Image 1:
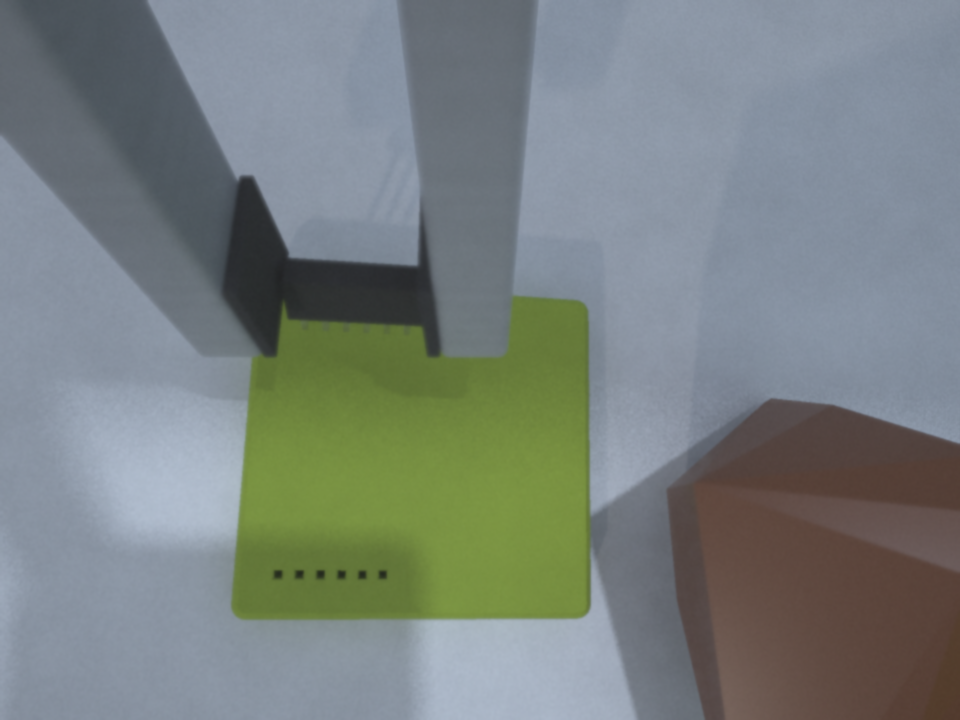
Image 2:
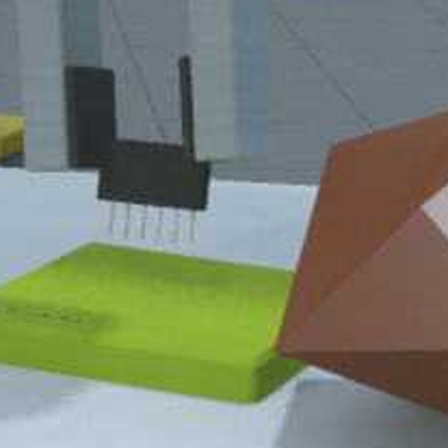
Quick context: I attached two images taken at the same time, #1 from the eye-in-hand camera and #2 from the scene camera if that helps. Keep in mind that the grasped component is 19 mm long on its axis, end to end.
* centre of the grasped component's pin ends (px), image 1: (356, 329)
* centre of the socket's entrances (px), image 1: (331, 574)
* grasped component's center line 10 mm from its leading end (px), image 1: (356, 303)
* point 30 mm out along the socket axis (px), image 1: (326, 595)
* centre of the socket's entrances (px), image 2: (38, 313)
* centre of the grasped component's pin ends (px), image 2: (147, 239)
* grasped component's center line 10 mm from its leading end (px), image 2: (152, 190)
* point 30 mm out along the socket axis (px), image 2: (42, 154)
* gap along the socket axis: 4.7 mm
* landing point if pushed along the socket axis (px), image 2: (147, 262)
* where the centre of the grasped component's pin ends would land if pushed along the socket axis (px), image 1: (356, 335)

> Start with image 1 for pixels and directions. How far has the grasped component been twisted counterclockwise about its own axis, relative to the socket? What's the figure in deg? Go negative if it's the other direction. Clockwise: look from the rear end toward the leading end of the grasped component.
0

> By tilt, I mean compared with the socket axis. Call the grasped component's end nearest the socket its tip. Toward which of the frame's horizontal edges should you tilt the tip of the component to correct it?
Toward the top edge

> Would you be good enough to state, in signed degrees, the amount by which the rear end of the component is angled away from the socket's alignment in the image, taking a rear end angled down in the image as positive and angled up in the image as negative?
-12°

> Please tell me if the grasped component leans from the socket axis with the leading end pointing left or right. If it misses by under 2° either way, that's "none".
none

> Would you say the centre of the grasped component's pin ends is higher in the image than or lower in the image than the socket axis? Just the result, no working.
higher

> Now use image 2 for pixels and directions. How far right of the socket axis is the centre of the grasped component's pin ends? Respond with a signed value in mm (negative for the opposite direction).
+20.2

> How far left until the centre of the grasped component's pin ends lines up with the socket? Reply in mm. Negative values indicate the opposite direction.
+20.2

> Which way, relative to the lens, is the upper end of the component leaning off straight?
Away from the lens
